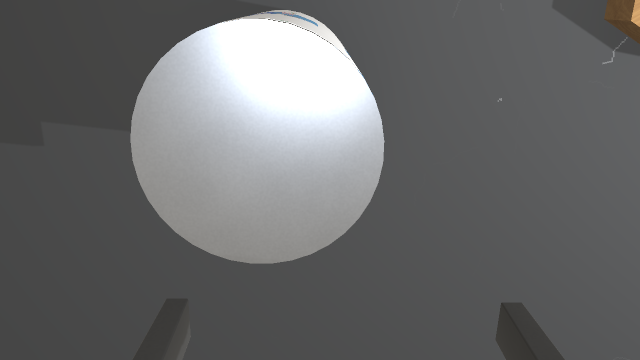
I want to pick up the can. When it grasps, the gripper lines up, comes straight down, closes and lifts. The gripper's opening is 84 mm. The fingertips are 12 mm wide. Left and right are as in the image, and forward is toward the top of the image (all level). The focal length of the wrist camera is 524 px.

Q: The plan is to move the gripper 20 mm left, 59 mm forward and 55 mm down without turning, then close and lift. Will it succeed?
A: Yes

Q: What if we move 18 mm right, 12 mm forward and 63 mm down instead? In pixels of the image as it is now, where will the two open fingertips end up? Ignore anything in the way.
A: (273, 194) and (493, 198)

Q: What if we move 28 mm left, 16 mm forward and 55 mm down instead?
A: (141, 193) and (375, 197)
